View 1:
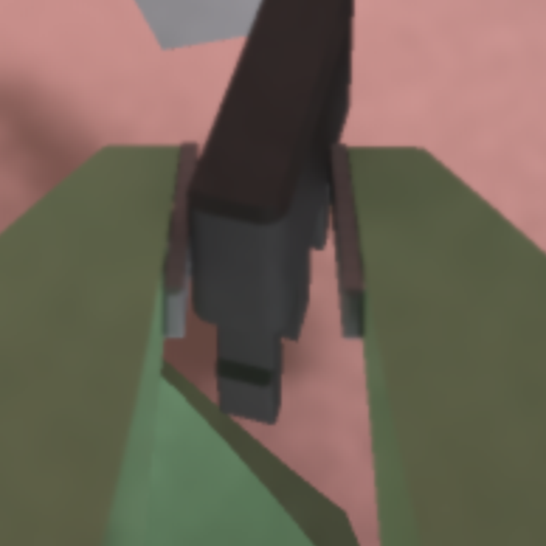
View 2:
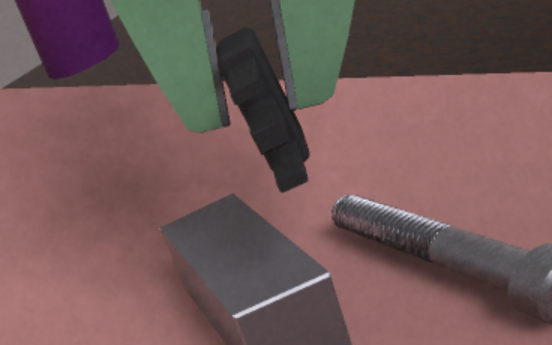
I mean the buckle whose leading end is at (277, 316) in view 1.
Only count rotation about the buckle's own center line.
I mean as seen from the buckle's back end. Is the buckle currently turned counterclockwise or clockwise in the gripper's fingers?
clockwise
